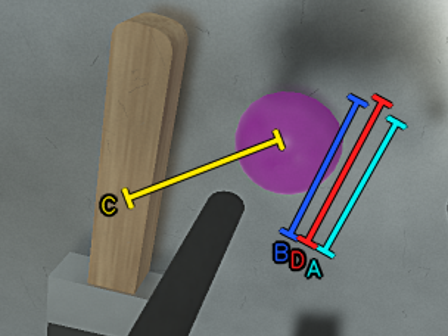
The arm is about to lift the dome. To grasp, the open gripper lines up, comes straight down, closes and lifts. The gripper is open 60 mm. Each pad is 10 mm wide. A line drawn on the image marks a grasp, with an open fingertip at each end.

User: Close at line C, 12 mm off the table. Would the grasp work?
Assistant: No
